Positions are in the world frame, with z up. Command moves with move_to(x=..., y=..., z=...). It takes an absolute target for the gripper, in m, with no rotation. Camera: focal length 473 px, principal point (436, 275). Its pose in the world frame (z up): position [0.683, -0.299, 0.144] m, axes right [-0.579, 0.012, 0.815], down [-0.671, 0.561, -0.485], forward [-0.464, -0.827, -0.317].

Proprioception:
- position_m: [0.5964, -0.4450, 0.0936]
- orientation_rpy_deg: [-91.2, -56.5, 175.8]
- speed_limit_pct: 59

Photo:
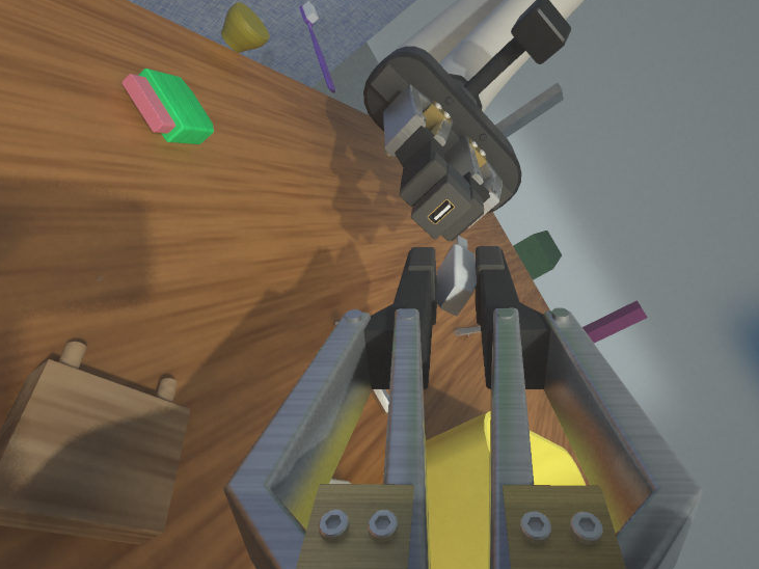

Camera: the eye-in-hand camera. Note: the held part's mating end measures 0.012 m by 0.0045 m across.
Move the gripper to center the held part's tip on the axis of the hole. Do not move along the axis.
move_to(x=0.6039, y=-0.4456, z=0.0908)
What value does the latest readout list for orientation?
[-91.2, -56.5, 175.8]
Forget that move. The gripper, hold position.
move_to(x=0.5964, y=-0.4450, z=0.0936)
